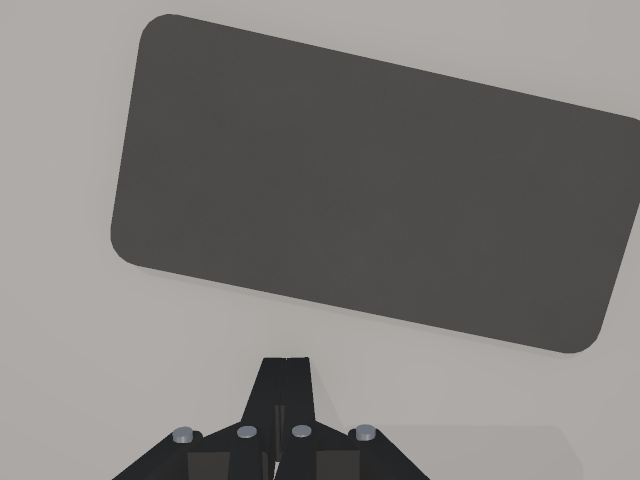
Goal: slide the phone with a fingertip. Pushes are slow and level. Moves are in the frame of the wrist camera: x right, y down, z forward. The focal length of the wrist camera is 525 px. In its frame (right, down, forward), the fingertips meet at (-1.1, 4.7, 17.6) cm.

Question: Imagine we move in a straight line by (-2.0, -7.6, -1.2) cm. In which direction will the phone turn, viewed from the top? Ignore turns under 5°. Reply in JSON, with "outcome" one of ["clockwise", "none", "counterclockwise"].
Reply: {"outcome": "clockwise"}
